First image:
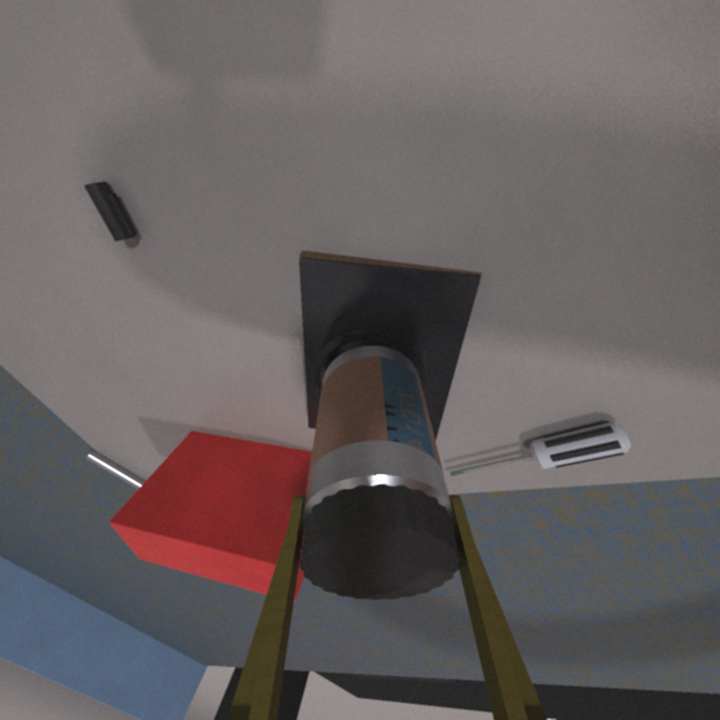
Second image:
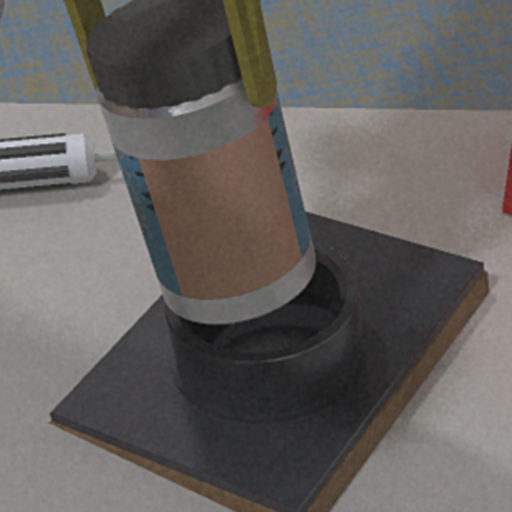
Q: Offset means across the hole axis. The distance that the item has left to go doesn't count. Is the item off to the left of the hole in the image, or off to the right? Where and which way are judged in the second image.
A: It's off to the left.
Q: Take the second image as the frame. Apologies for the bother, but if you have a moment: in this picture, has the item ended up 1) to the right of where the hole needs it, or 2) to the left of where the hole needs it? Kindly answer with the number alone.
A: 2
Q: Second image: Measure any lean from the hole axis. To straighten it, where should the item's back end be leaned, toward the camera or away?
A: It should be leaned toward the camera.
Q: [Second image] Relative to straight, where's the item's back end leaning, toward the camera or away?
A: It's leaning away from the camera.
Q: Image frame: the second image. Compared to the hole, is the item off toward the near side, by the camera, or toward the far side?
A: Toward the near side, 5 mm.
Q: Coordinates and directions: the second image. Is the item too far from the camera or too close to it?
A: Too close to the camera, by 5 mm.
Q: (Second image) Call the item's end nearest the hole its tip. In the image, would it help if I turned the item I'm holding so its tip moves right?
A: No
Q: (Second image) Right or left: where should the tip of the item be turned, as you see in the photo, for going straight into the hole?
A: left
